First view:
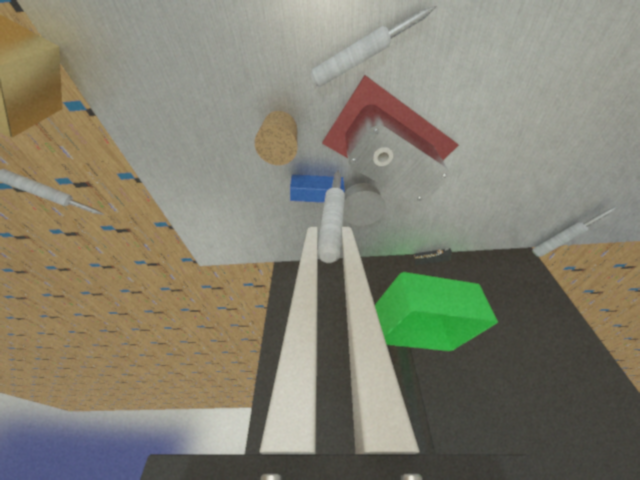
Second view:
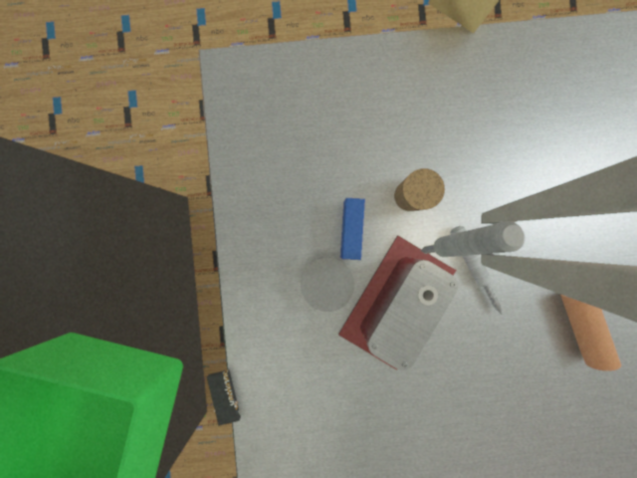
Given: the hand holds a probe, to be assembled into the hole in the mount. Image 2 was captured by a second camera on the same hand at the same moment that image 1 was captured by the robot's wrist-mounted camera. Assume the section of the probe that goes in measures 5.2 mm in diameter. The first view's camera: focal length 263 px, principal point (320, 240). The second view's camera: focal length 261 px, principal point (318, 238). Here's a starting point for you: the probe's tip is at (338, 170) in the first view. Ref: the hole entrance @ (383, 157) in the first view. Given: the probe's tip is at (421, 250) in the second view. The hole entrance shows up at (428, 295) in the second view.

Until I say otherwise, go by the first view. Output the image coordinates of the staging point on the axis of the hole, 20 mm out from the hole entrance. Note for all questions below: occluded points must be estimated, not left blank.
(388, 172)
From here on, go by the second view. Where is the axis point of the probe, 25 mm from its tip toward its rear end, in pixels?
(438, 247)
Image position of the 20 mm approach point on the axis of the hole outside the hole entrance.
(441, 302)
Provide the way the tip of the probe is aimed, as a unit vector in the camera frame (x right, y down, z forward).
[-0.02, 0.11, 0.99]
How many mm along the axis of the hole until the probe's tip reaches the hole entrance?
5.3 mm
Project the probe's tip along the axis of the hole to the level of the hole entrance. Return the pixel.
(418, 250)
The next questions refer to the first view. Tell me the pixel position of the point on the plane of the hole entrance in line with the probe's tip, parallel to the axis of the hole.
(337, 166)
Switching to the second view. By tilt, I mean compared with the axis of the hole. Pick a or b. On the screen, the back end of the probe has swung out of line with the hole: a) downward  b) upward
b
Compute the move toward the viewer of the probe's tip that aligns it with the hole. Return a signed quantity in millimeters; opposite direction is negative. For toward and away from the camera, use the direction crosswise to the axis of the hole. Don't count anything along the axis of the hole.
-16.6
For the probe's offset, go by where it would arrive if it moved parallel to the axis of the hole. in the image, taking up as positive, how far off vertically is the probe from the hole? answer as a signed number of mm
+28.2 mm
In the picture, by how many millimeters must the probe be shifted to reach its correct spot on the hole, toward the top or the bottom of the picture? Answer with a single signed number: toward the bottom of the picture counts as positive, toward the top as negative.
+28.2 mm
